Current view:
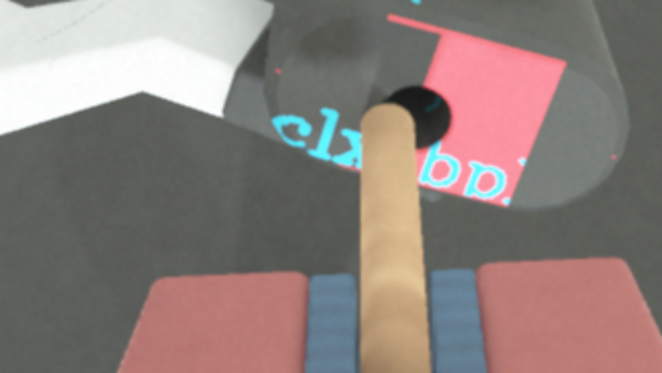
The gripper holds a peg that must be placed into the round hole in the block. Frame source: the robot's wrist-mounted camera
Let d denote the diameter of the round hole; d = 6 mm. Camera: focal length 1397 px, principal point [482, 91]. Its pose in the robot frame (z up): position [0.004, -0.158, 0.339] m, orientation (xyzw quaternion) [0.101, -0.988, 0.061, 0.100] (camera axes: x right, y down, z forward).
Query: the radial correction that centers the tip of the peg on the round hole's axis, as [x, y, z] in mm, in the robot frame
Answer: [-2.1, -0.7, 0.5]
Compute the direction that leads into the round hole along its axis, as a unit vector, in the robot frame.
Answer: [0.01, -0.57, -0.82]
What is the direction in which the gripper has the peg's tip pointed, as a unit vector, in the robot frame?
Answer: [0.01, -0.57, -0.82]
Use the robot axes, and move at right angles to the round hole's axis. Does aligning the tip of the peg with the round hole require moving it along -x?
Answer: Yes
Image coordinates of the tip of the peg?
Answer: [387, 127]
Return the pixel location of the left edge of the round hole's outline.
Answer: [378, 121]
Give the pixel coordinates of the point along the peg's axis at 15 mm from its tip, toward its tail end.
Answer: [390, 233]
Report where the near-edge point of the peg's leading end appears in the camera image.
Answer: [385, 104]
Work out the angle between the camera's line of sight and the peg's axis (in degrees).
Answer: 30
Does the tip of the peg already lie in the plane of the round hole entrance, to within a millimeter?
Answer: Yes
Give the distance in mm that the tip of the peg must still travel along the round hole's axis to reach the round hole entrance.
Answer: 1 mm
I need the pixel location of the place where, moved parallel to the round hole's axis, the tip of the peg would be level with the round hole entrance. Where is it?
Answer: [387, 123]
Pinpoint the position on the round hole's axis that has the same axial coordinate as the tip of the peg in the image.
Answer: [415, 123]
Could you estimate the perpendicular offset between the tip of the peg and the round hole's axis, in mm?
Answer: 2
